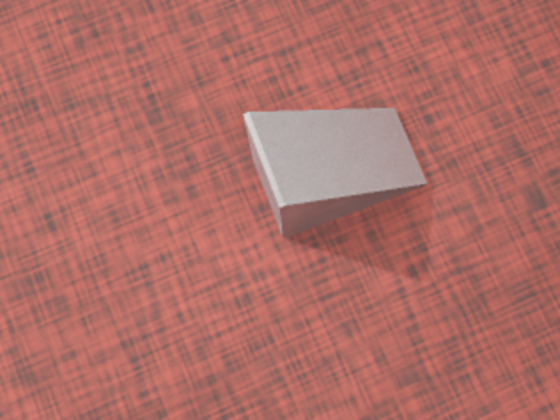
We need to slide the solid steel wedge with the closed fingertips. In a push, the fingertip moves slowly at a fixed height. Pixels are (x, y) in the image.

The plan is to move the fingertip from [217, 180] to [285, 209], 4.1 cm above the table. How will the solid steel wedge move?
It slides, and turns counterclockwise by about 25° (seen from above).

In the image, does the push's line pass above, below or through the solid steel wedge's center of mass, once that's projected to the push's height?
Below it

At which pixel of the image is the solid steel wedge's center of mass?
[319, 168]

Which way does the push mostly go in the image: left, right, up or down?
right
